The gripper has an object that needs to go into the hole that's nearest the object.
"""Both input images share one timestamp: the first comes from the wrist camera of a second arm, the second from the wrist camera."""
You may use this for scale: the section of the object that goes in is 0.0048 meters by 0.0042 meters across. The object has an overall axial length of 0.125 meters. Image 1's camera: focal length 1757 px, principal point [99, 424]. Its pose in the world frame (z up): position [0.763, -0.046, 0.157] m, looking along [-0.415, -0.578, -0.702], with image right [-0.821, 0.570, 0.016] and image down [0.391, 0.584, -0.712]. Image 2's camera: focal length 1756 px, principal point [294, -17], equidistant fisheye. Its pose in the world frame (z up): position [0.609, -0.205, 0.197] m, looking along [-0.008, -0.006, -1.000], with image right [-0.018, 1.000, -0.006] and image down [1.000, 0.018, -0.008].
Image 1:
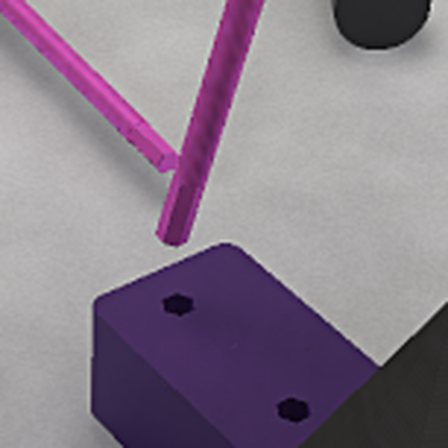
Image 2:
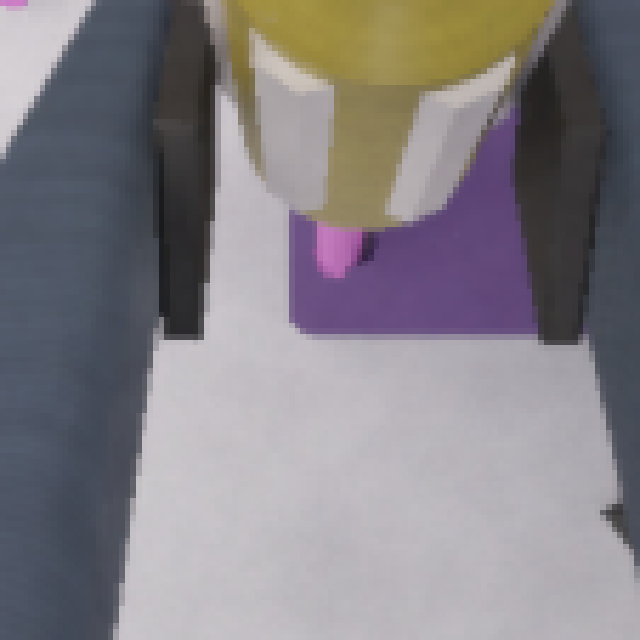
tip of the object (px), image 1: [170, 239]
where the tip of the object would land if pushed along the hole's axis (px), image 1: [167, 294]

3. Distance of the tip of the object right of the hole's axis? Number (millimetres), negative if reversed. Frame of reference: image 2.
-2.6

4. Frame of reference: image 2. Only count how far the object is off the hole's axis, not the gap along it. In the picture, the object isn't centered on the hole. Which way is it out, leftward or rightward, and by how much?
Leftward, 2.6 mm
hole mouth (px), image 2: [356, 245]
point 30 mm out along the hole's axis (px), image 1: [188, 135]
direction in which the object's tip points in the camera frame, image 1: [-0.24, 0.79, 0.56]
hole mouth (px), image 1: [178, 304]

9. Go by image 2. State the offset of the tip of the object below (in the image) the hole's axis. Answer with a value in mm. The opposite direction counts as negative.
-0.1

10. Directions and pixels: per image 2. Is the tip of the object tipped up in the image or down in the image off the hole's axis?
down
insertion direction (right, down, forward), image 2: [0.01, 0.01, 1.00]
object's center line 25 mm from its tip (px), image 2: [341, 225]
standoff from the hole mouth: 10.4 mm
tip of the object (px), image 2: [336, 258]

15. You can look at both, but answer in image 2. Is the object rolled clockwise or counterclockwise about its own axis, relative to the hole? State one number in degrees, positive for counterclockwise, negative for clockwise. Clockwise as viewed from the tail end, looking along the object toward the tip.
+18.2

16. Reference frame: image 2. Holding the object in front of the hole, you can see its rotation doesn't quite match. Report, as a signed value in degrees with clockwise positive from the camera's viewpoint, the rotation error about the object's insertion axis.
-18.2 degrees
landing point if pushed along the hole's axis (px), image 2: [334, 245]

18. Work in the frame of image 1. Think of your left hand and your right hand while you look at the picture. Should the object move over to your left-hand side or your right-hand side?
It should move over to the right-hand side.

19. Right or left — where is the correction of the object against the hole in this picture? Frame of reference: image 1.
Right
